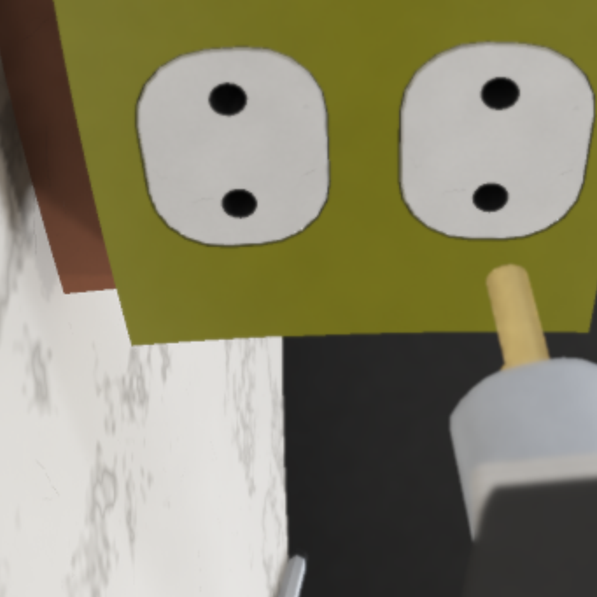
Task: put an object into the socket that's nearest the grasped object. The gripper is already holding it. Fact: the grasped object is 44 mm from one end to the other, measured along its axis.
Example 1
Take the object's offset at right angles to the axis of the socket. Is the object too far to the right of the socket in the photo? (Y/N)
N

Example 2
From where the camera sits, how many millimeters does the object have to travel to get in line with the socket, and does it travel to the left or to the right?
0.7 mm, to the right

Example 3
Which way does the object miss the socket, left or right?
left

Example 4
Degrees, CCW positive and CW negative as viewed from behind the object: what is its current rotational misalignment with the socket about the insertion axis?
11°

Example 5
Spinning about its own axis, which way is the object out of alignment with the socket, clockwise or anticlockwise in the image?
It's out anticlockwise.

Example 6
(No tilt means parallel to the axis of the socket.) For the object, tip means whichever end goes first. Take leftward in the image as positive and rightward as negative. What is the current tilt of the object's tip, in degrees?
5°

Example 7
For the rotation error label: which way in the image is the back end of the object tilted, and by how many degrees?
Right, 5°

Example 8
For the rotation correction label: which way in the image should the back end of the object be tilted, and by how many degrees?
Left, 5°

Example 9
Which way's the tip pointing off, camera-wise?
Toward the camera.

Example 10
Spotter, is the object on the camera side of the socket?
Yes
